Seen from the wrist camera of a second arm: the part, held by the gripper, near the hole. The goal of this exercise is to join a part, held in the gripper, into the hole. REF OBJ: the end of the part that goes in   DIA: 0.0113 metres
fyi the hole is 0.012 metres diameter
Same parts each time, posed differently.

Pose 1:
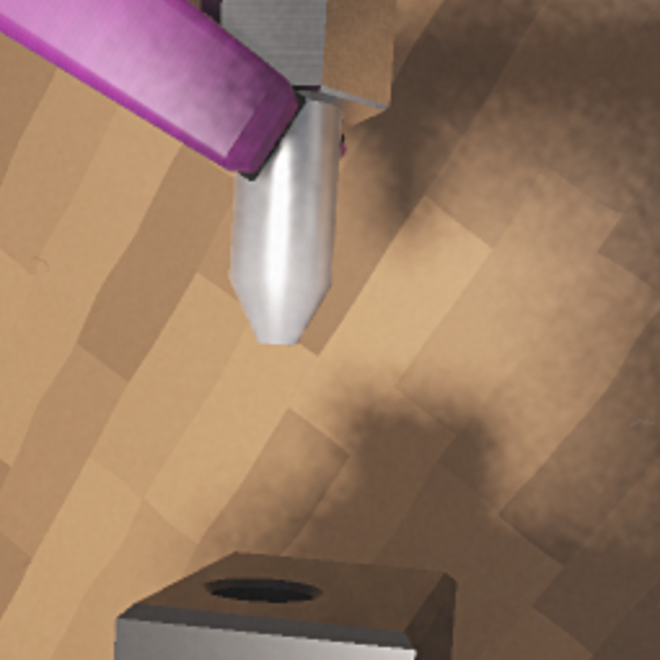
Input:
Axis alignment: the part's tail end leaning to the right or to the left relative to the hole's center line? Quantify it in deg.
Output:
0.0°
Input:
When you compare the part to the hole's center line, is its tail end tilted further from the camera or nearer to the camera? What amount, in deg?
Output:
0.0°

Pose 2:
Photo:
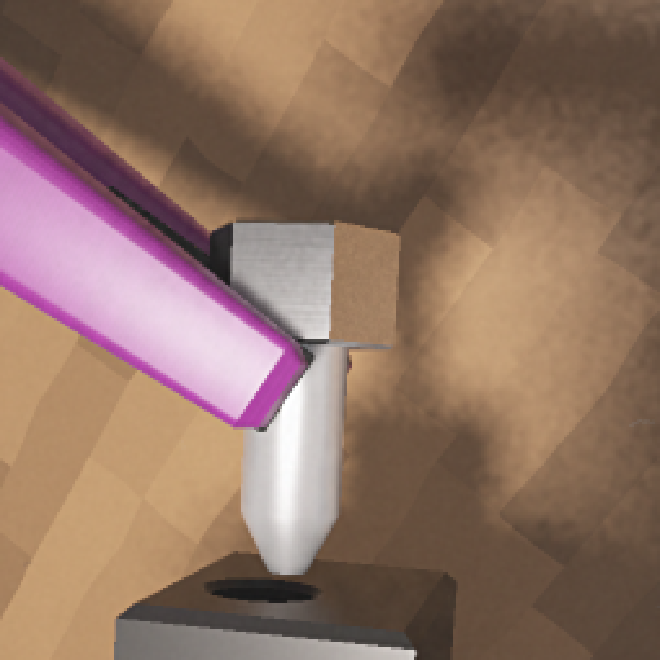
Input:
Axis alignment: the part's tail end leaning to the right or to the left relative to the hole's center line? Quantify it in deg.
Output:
0.6° left
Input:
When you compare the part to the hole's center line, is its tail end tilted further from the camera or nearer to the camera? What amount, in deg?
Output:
1.7° further

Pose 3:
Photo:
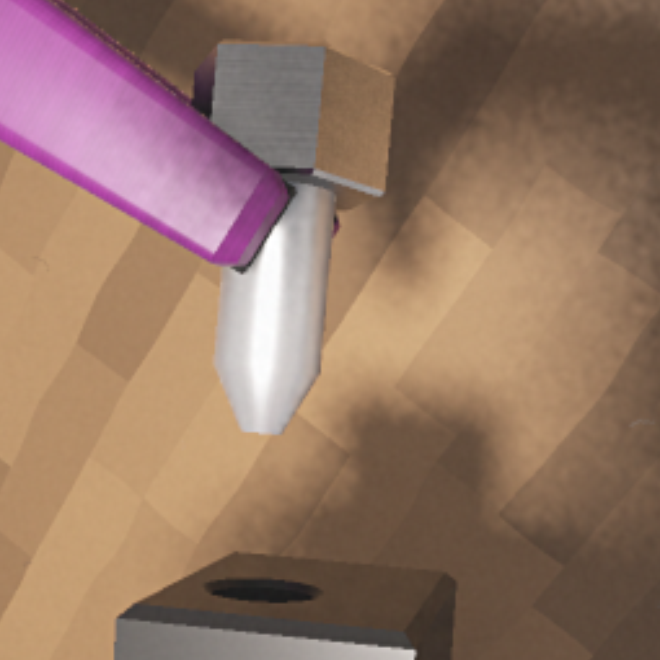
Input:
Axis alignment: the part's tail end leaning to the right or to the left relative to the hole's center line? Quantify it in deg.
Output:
1.8° right
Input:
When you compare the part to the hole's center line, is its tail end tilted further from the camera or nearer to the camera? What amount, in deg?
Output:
3.9° further

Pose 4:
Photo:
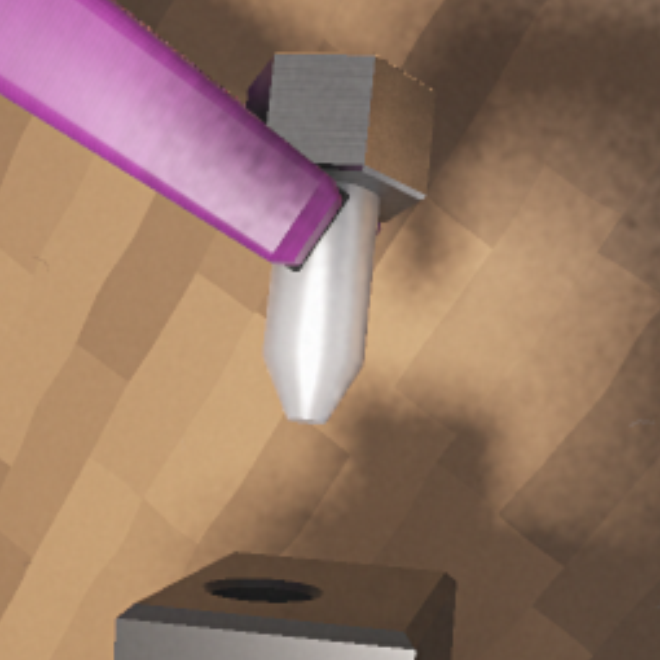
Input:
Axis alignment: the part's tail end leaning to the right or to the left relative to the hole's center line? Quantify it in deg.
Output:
2.5° right
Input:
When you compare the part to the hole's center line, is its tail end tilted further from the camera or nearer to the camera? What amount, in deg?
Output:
10.2° further
